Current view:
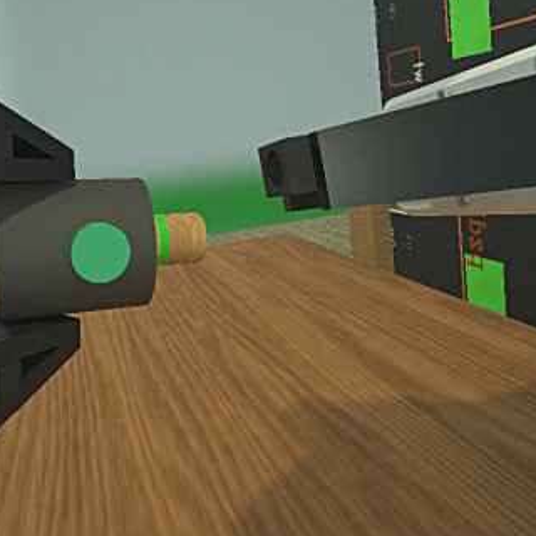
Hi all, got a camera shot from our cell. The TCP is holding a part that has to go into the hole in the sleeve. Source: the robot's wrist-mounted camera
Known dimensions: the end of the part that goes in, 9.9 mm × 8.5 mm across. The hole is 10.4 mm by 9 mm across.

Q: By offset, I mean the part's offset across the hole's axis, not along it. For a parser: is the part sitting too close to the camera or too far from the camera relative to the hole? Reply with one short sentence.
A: It is too close to the camera.
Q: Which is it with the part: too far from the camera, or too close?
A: Too close to the camera, 27.9 mm.
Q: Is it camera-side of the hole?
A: Yes.
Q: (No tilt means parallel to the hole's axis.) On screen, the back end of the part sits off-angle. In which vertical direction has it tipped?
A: Up
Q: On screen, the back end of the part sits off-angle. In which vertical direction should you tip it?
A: Down
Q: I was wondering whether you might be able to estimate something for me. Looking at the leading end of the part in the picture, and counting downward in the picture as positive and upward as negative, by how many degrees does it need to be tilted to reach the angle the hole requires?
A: -7.4°
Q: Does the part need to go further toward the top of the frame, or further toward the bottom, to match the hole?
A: Further toward the top
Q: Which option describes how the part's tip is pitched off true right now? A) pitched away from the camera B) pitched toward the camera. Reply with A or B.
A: A
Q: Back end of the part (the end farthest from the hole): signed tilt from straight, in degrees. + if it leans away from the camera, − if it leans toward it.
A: -6.0°
